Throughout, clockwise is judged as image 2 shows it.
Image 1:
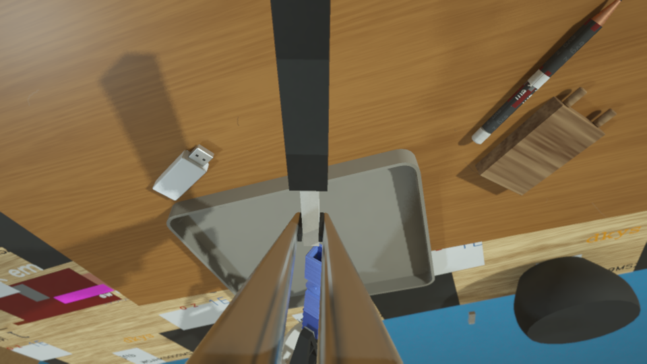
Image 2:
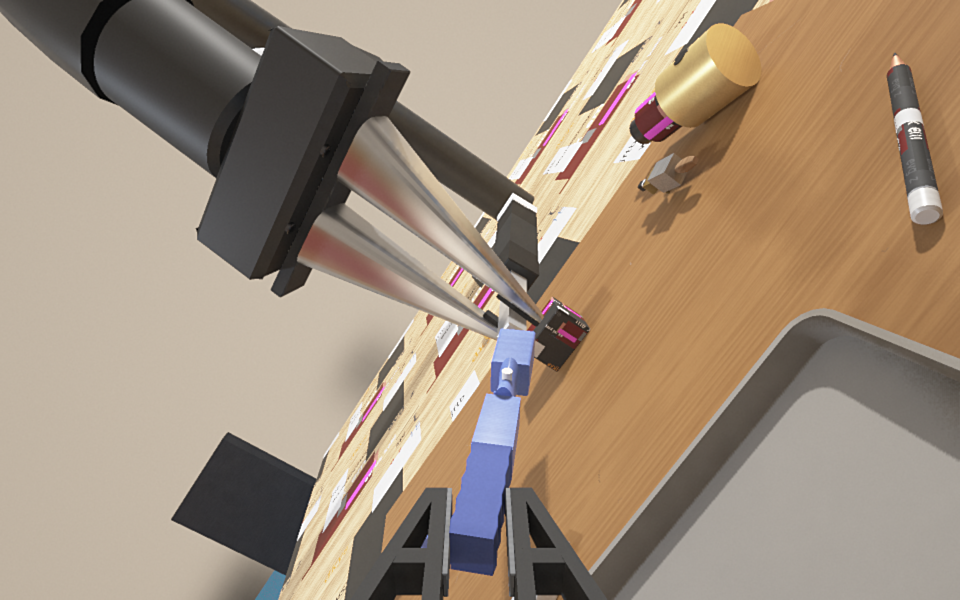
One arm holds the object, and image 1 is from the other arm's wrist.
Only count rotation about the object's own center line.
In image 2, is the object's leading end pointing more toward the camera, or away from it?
Away

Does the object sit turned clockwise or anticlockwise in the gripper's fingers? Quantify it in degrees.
0°
